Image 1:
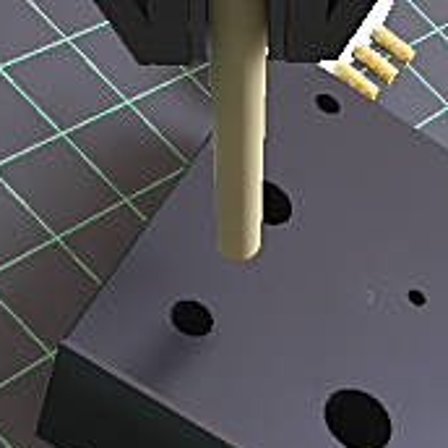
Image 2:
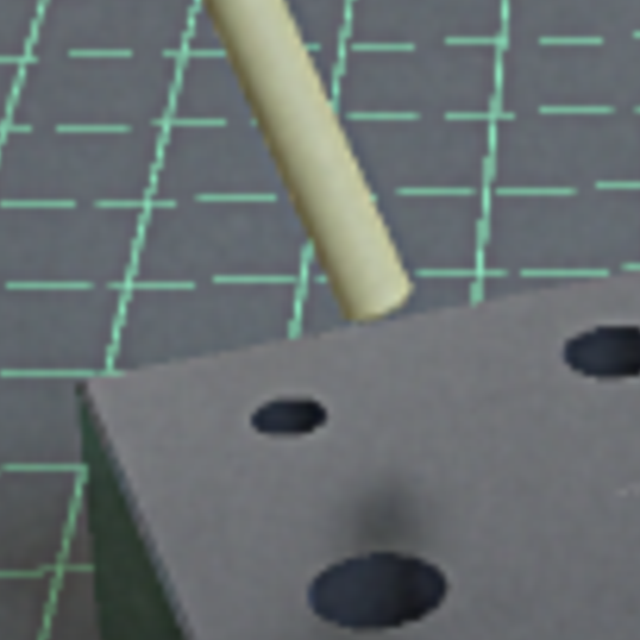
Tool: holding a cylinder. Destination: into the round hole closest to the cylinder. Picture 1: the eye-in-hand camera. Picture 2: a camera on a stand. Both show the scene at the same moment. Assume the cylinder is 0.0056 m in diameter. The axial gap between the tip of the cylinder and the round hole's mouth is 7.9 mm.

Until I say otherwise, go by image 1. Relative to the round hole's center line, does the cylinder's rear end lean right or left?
Left
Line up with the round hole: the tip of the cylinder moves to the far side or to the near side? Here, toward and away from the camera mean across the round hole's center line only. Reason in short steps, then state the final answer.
Image 1: tip at (238, 244), round hole at (191, 318)
Image 2: tip at (379, 308), round hole at (289, 417)
Let g be the gap along the axis, d the offset away from image 1's camera, and s the offset to the right in image 1
s ≈ 1.5 mm
In image 1 it looks 10.8 mm out along the axis: 0.67 g + 0.74 d - 0.01 s = 10.8
In image 2 it looks 7.4 mm across the axis (right is positive): 0.95 d + 0.3 s = 7.4
Solving: g = 8.1 mm, d = 7.3 mm
So: Near side
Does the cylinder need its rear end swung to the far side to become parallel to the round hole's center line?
Yes
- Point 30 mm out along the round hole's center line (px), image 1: (274, 134)
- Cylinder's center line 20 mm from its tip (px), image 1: (238, 131)
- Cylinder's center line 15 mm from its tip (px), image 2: (300, 131)
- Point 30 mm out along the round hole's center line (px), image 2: (260, 54)
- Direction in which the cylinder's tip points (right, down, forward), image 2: [0.39, 0.91, 0.11]
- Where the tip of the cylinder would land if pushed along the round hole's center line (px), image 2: (386, 402)
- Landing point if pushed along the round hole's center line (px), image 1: (219, 285)
